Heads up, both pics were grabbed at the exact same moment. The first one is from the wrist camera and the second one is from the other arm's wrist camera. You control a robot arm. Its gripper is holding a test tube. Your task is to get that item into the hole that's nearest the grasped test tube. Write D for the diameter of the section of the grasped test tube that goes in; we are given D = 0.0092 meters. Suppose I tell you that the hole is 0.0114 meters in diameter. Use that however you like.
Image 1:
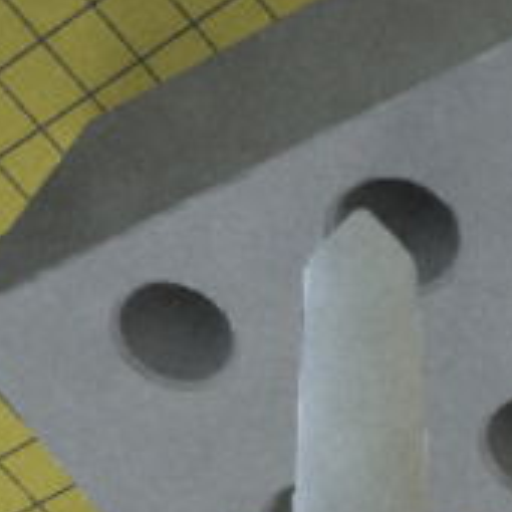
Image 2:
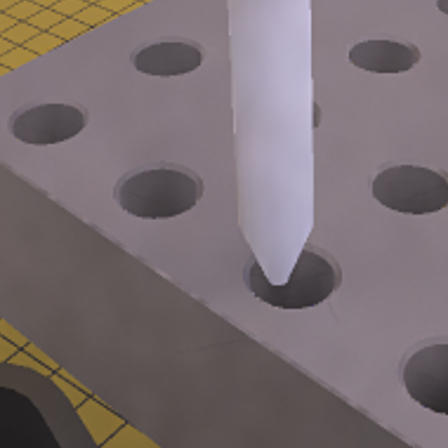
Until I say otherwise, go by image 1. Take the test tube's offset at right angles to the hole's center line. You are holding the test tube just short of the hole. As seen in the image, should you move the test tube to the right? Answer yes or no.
Yes
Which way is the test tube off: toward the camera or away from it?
Toward the camera, 1.6 mm.
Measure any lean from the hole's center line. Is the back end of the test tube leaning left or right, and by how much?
Right, 13°
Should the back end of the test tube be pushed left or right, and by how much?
Left, 13°
